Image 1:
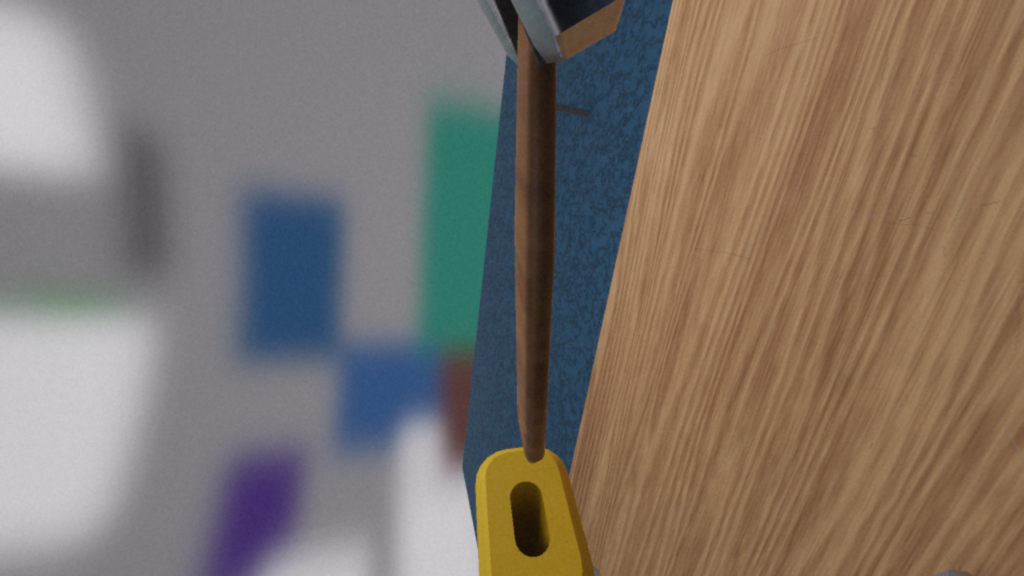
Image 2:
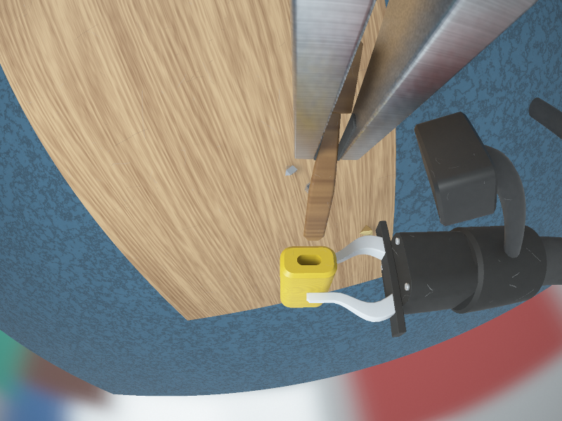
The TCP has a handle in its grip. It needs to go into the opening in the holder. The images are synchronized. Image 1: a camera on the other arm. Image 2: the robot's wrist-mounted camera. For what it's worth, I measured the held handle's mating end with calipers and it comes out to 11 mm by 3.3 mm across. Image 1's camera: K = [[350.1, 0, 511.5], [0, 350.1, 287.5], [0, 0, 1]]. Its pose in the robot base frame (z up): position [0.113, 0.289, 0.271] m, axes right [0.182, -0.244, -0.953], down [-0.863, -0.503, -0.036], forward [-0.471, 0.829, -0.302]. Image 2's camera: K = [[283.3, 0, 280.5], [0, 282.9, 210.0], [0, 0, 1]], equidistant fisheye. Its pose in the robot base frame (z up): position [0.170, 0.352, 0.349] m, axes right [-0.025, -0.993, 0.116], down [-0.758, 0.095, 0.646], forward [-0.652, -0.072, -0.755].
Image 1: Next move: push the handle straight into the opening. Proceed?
Yes. It's lined up and straight, so slide it straight in.
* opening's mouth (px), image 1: [529, 516]
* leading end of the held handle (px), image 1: [530, 445]
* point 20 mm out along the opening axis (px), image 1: [529, 460]
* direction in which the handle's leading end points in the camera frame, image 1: [0.02, 0.85, 0.52]
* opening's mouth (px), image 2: [309, 259]
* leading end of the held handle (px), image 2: [313, 239]
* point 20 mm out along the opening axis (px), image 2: [312, 243]
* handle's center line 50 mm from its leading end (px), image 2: [324, 171]
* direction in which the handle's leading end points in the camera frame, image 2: [0.00, 0.61, 0.79]
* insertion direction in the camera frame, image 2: [0.00, 0.61, 0.79]
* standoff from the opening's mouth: 24.2 mm
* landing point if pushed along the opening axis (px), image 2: [309, 259]
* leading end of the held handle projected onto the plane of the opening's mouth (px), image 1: [529, 516]
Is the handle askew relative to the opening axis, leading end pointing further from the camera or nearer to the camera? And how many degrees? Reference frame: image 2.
0.0°
